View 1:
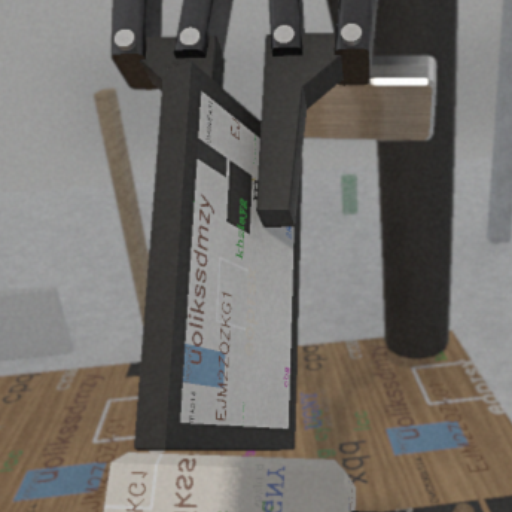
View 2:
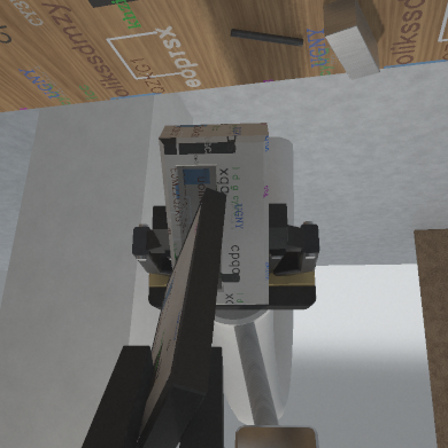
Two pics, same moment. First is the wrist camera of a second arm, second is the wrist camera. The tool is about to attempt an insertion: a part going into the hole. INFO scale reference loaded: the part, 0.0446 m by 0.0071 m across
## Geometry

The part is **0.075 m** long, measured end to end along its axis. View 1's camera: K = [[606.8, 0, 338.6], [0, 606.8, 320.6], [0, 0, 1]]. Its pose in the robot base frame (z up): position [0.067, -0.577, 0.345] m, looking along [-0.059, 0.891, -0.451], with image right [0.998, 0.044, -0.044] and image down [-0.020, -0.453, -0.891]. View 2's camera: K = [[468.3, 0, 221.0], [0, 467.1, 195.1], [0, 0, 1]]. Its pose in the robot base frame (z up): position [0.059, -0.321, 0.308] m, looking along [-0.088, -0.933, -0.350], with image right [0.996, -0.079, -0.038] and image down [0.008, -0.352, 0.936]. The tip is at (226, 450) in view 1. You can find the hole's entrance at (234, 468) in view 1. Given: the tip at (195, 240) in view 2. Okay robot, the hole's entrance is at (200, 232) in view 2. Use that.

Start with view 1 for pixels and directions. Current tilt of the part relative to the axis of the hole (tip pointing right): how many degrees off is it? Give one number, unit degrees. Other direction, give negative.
+2.5
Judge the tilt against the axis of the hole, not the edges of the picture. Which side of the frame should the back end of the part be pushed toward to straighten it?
Right
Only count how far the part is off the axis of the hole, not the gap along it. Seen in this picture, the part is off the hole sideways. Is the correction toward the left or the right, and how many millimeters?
Toward the right, 2.1 mm
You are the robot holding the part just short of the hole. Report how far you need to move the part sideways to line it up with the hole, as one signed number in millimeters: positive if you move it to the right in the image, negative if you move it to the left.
+2.1 mm
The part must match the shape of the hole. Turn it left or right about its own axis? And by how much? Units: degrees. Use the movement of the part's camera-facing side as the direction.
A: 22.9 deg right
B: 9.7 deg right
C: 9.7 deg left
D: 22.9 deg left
A
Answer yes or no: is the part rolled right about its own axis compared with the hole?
no
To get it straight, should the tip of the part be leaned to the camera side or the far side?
Lean it 5.4° to the camera side.
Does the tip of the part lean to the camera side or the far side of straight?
It leans to the far side, by 5.4°.
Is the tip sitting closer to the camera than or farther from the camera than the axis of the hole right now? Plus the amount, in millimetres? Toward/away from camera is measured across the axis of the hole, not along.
0.9 mm closer
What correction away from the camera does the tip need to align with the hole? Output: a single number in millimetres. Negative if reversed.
+0.9
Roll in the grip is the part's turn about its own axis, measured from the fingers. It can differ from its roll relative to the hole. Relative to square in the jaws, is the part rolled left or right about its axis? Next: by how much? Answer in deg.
22.9 deg left
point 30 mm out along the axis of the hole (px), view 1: (246, 328)
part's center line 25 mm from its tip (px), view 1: (231, 331)
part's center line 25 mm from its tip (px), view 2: (186, 289)
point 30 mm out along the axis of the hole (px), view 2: (192, 282)
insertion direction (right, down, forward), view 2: [0.04, -0.42, 0.90]
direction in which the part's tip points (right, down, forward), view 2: [0.06, -0.51, 0.86]
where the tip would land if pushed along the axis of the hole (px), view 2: (196, 236)
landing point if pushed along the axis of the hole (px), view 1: (224, 467)
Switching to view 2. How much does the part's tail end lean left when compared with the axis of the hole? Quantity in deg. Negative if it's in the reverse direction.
-0.1
